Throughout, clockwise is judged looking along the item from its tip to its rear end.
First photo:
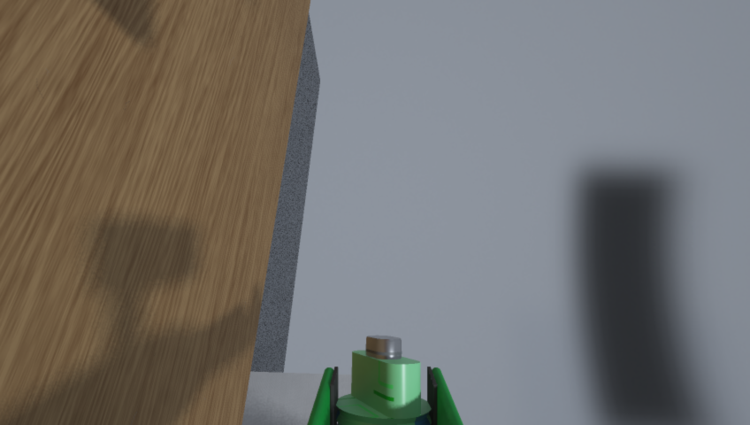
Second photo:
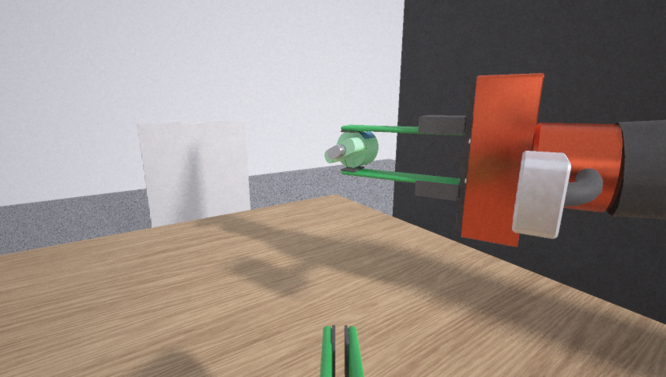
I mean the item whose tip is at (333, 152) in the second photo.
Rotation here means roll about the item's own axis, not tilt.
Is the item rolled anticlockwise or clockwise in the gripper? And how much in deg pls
26 degrees anticlockwise
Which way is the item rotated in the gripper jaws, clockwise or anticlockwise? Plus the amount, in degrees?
26 degrees anticlockwise
